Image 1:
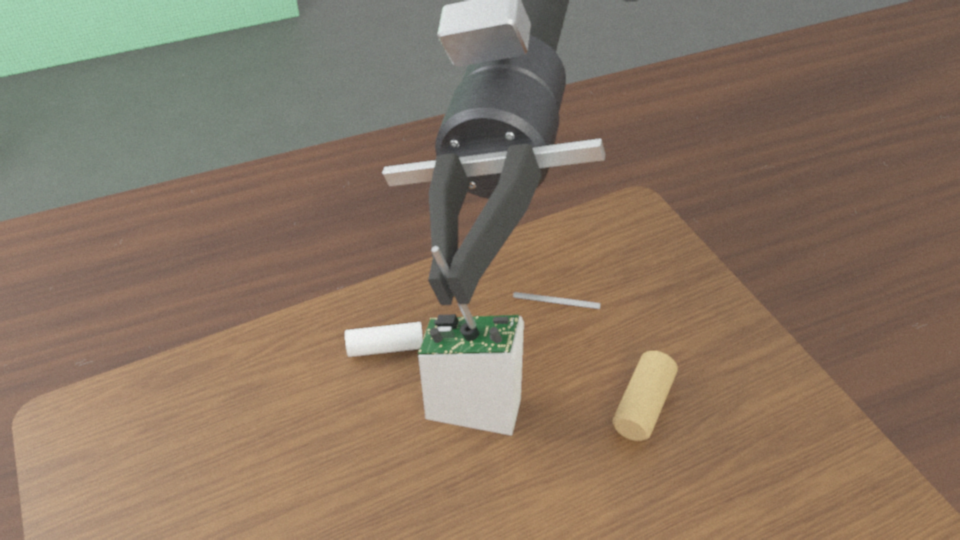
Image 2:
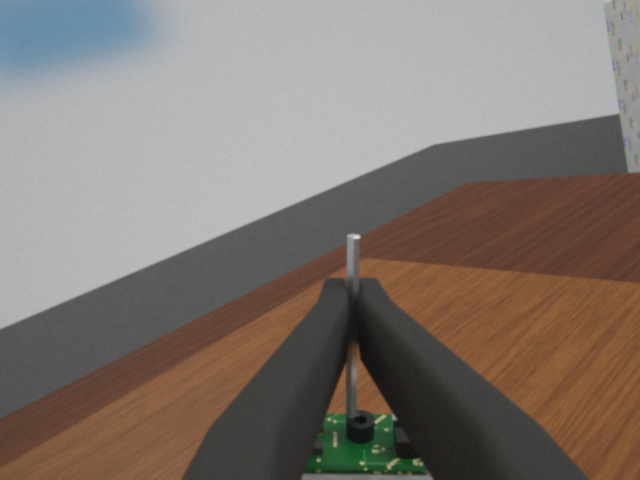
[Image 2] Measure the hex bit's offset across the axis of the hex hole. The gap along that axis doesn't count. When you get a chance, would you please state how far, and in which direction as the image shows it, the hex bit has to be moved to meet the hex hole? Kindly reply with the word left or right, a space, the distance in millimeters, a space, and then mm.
right 3 mm
